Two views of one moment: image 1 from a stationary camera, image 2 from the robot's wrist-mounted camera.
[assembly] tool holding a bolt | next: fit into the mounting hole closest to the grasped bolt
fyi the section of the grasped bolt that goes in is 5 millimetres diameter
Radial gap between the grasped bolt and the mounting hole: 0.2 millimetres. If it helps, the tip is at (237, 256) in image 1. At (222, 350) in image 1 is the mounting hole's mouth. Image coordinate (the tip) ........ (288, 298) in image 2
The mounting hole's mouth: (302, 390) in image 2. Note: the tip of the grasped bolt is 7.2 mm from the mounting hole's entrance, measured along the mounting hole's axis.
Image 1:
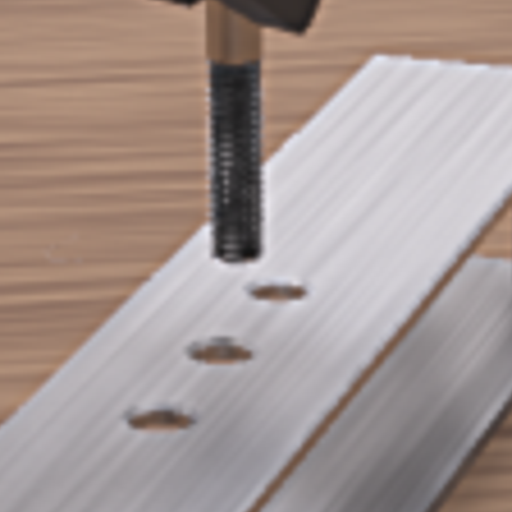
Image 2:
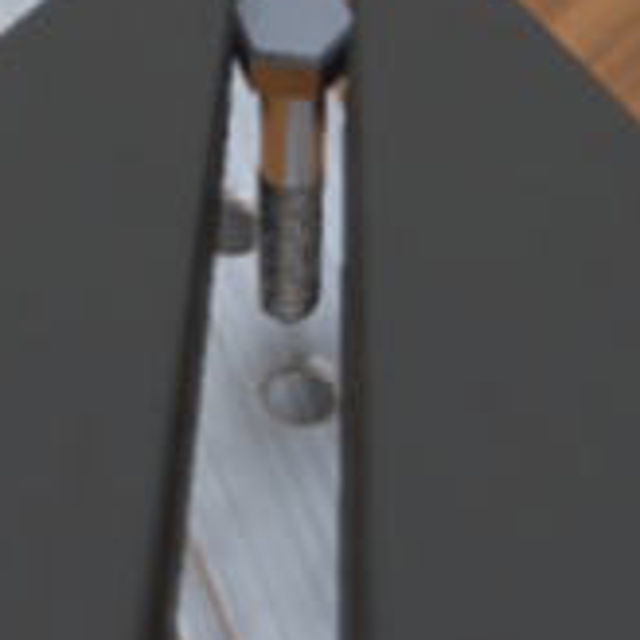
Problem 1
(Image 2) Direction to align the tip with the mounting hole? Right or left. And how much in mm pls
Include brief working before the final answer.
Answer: Tip at (288, 298), mounting hole at (302, 390)
Gap along the axis ≈ 7.2 mm
Pushed straight in, it lands at (285, 346)
Its miss has a component of 20.8 px left
Scale that way ≈ 13.12 px/mm
Offset = 20.8 / 13.12 = 1.6 mm
Answer: right, 1.6 mm
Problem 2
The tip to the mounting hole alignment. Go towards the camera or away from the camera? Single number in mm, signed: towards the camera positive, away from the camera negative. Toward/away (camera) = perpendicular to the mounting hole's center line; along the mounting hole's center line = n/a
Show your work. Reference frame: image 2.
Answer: Image 2: tip at (288, 298), mounting hole at (302, 390)
Image 1: tip at (237, 256), mounting hole at (222, 350)
Let g be the gap along the axis, d the offset away from image 2's camera, and s the offset to the right in image 2
s ≈ -1.6 mm
In image 2 it looks 6.7 mm out along the axis: 0.49 g + 0.87 d + 0.01 s = 6.7
In image 1 it looks 8.0 mm out along the axis: 0.93 g + 0.26 d - 0.25 s = 8.0
Solving: g = 7.1 mm, d = 3.7 mm
Answer: 3.7
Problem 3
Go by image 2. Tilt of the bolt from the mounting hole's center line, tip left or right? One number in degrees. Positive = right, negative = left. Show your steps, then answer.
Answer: Tip at (288, 298)
30 mm back along its center line: (293, 52)
If it were straight, that would be at (304, 61)
The difference has a component of 11.7 px left
At about 15.16 px/mm, that's 11.7 / 15.16 = 0.8 mm
Its top leans asin(0.8 / 30) = 2° that way, so its tip points right
Answer: 2
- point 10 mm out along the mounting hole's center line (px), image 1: (220, 240)
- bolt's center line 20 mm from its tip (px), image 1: (234, 31)
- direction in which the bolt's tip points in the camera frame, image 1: [0.01, 0.96, 0.28]
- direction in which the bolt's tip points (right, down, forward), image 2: [0.07, 0.62, 0.78]
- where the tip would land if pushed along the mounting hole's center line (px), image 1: (237, 334)
